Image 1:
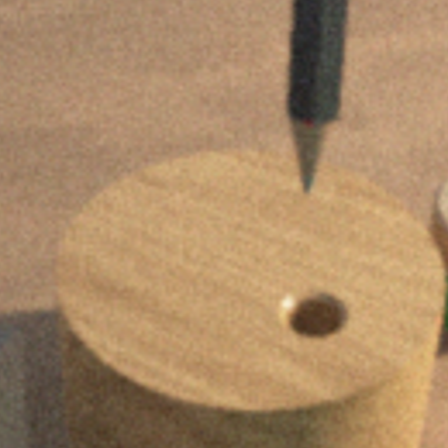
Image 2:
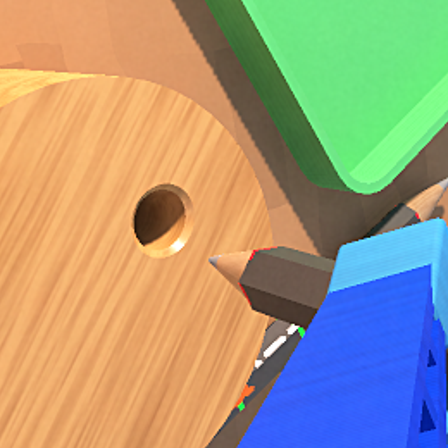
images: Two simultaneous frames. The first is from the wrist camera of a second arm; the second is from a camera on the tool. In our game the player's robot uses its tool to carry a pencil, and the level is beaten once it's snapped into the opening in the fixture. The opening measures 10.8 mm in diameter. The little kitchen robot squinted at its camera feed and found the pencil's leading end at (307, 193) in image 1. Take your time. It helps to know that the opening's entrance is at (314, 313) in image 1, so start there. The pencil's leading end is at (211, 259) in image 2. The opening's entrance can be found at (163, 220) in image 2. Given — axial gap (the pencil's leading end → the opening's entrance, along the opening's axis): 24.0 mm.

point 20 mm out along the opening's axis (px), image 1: (322, 232)
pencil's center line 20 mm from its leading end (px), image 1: (313, 96)
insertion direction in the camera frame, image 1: [-0.07, 0.76, 0.64]
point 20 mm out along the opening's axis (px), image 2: (228, 234)
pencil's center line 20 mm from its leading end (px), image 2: (278, 281)
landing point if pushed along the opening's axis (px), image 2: (133, 240)
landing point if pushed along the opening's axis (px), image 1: (298, 291)
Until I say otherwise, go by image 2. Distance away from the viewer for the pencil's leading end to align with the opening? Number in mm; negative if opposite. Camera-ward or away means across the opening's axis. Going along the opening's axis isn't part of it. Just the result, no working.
+5.0
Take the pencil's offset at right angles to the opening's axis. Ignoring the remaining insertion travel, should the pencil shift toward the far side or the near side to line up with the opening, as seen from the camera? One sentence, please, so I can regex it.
It should shift toward the far side.
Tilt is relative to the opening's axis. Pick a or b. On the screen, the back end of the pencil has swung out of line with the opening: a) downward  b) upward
a
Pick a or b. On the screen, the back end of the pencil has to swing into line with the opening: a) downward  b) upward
b
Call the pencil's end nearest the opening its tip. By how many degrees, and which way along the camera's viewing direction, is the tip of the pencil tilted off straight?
4.1° away from the camera
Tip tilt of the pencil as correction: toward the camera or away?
As correction, the tip should be tilted 4.1° toward the camera.
